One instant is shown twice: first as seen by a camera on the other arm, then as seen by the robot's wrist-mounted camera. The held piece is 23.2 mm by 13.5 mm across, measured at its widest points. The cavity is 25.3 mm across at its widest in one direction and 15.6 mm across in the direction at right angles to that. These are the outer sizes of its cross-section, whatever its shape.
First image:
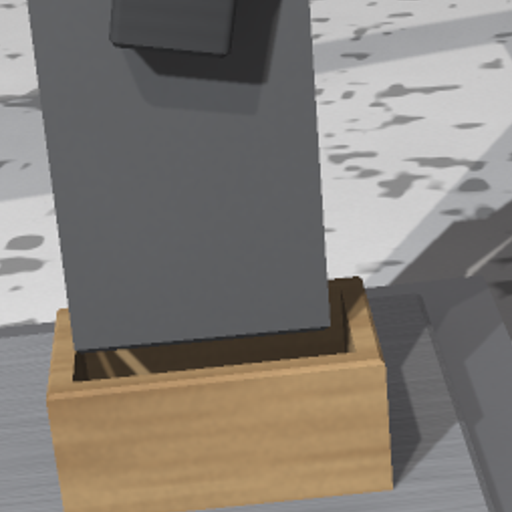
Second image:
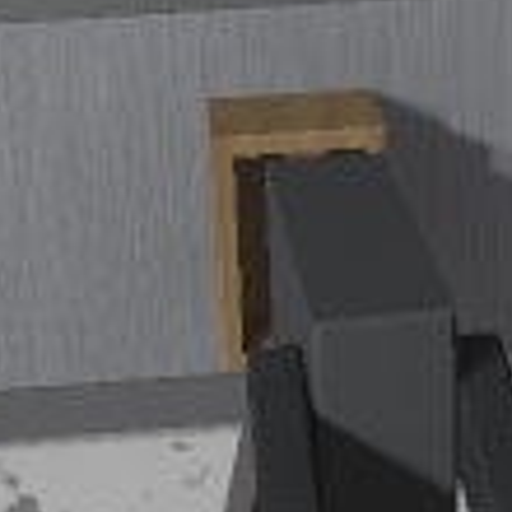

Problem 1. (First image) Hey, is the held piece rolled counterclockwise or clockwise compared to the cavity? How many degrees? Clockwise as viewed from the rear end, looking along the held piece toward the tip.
0 deg
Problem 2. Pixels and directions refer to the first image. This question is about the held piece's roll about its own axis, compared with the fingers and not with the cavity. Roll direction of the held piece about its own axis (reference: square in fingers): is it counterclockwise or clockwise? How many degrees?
0 deg
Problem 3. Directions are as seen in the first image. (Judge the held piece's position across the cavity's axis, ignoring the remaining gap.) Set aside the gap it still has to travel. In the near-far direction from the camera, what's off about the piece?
It's too far from the camera.
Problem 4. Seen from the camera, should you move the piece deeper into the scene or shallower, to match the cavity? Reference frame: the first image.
Shallower
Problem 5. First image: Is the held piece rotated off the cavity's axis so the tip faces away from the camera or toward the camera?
Toward
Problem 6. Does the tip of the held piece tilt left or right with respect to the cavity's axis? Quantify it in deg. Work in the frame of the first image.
1 deg left
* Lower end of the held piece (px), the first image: x=201, y=317
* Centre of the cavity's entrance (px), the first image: x=211, y=332
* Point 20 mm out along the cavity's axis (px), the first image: x=187, y=122
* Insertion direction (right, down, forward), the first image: [0.11, 0.87, 0.48]
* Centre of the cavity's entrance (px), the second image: x=304, y=252
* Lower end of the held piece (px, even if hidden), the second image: x=325, y=246
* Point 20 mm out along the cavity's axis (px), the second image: x=325, y=339
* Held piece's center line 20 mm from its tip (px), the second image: x=355, y=334
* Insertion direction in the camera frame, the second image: [-0.06, -0.23, 0.97]
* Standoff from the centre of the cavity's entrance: 0.5 mm
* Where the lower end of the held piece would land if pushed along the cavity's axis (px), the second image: x=325, y=244
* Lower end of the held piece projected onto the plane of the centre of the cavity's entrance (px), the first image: x=201, y=322
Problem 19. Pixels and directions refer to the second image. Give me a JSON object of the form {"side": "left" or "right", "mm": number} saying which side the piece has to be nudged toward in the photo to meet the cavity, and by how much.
{"side": "left", "mm": 2.6}
